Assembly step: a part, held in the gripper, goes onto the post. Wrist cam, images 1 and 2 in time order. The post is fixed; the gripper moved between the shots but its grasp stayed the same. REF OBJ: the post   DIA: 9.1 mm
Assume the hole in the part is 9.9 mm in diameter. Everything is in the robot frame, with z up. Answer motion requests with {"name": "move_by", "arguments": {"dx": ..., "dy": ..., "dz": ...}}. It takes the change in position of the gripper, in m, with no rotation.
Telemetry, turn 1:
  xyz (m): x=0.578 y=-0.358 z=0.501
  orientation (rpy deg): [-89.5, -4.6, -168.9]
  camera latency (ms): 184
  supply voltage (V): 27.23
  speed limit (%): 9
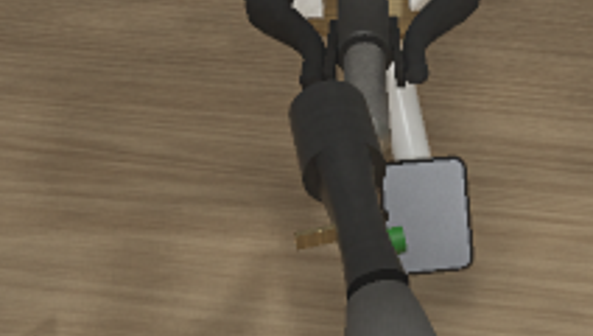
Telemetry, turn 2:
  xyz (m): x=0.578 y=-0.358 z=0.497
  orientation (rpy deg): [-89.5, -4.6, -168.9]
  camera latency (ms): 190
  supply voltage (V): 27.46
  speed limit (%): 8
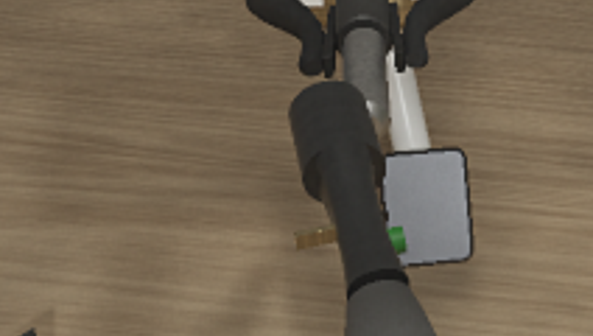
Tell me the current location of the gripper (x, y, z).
x=0.578 y=-0.358 z=0.497
